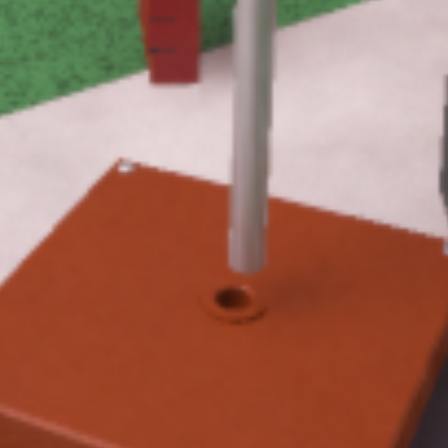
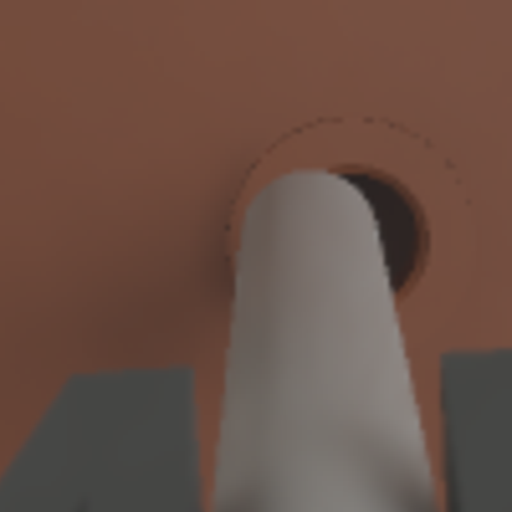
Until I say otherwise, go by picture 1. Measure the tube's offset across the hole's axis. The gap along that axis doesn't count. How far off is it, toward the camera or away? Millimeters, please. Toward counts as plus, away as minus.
+1.3 mm
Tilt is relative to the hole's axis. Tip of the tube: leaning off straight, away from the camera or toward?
Toward
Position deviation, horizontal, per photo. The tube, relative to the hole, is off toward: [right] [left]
Right
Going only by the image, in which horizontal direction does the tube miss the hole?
Rightward
